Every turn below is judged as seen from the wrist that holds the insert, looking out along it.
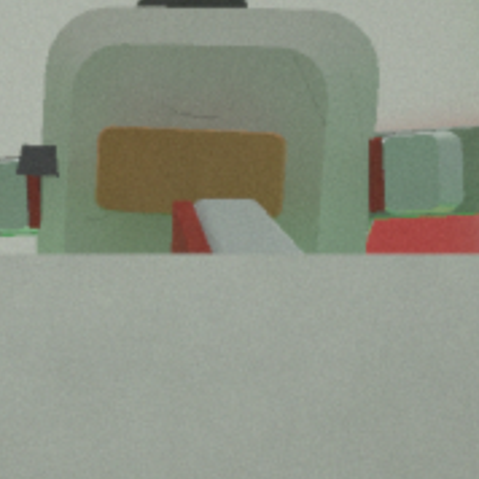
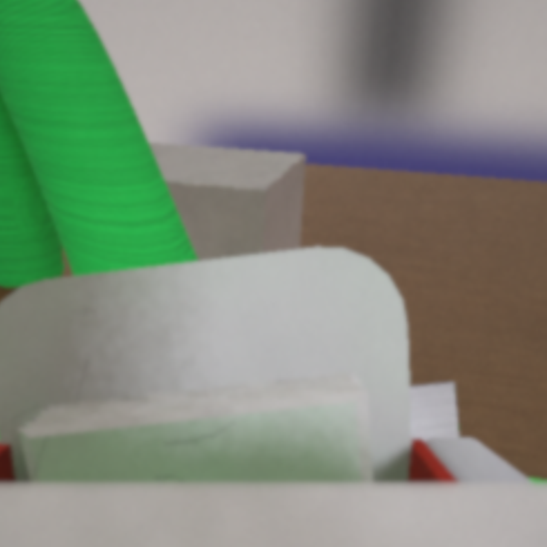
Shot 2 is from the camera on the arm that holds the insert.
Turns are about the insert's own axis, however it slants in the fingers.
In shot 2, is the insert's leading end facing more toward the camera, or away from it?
away
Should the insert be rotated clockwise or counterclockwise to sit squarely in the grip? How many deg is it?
clockwise, 6°
